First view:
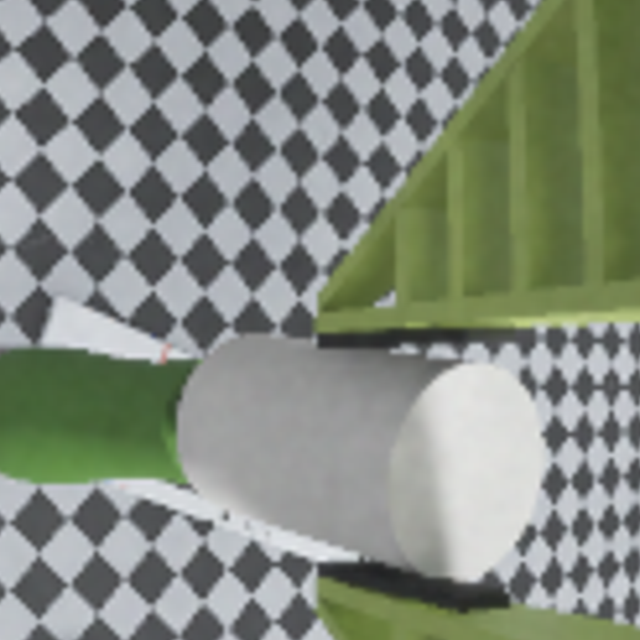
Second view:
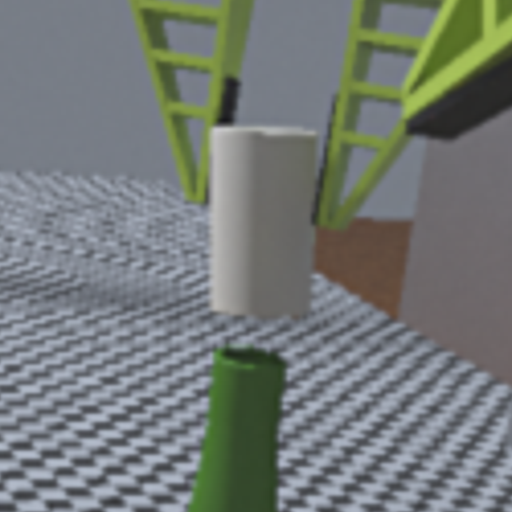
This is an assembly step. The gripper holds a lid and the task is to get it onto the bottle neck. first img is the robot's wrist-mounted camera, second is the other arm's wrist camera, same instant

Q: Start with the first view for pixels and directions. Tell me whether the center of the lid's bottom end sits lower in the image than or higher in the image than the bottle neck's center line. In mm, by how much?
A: higher, 0.1 mm

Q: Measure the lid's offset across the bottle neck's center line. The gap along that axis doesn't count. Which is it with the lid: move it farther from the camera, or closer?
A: Move it farther from the camera, 1.9 mm.

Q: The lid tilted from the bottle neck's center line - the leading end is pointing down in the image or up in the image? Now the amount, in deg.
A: up, 6 degrees

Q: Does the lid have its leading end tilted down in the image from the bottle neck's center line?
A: no
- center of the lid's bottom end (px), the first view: [251, 423]
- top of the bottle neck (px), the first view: [217, 422]
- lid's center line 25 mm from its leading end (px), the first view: [430, 464]
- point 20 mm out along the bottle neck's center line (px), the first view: [349, 428]
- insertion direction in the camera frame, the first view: [-0.59, 0.00, 0.81]
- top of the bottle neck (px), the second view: [250, 356]
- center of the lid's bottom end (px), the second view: [261, 309]
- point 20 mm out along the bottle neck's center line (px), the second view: [263, 241]
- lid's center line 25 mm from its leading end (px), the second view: [264, 158]
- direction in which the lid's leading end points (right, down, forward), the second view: [-0.03, 0.94, 0.35]
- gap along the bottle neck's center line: 8.0 mm
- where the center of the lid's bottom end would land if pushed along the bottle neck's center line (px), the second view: [256, 354]
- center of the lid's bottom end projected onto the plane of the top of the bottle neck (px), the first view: [202, 421]

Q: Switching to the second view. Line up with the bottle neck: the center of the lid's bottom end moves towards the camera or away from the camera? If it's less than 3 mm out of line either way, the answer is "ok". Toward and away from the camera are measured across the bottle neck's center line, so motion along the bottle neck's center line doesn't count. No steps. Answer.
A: ok

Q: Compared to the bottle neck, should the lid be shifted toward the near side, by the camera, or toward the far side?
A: Toward the near side, 1.7 mm.
